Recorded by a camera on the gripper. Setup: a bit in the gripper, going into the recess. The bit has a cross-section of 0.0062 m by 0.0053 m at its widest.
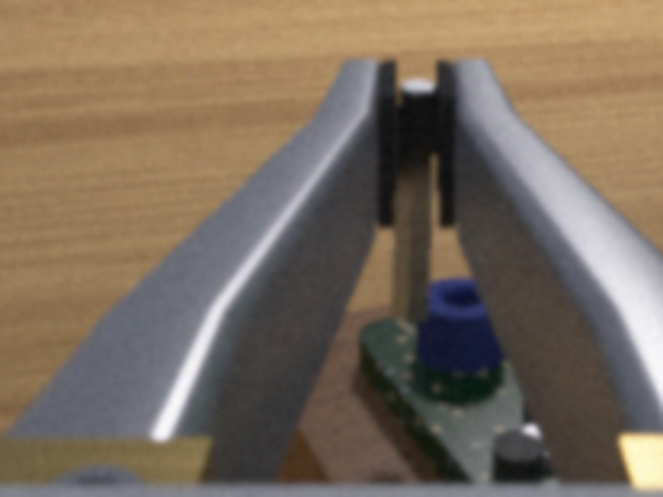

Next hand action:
Roll the bit 3 degrees counterclockwise, as seen from its top. Shift the bit 7.9 mm right and 9.0 mm to the far side. Then push it straight in.
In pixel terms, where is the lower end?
(410, 314)
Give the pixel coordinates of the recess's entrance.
(461, 296)
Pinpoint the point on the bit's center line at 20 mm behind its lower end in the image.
(414, 183)
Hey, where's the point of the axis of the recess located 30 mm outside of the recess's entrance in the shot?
(464, 106)
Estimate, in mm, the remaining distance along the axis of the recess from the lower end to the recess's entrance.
1.2 mm
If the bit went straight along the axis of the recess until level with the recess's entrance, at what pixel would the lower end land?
(410, 323)
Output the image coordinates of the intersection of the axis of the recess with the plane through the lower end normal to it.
(462, 288)
